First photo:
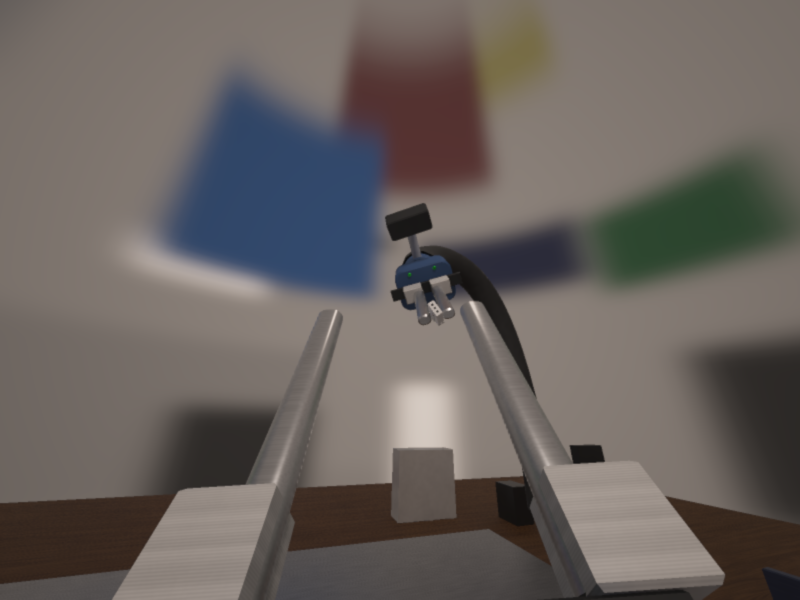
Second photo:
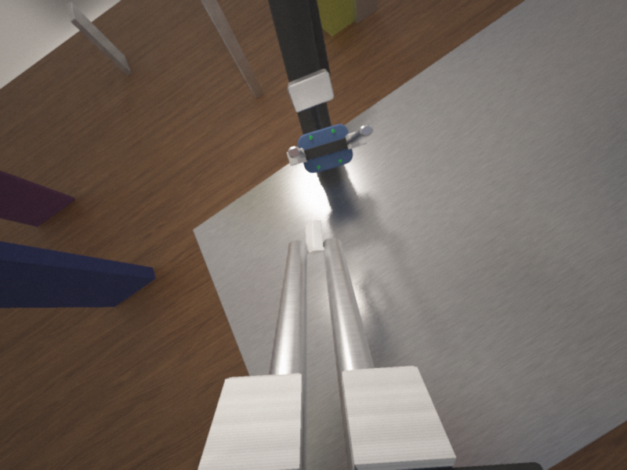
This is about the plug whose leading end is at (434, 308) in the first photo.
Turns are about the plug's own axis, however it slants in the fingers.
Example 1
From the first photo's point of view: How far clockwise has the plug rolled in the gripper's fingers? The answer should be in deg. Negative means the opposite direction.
-19
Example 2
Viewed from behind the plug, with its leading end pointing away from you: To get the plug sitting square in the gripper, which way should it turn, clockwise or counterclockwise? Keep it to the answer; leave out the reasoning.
counterclockwise
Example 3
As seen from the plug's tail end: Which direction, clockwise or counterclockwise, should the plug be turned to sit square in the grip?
counterclockwise
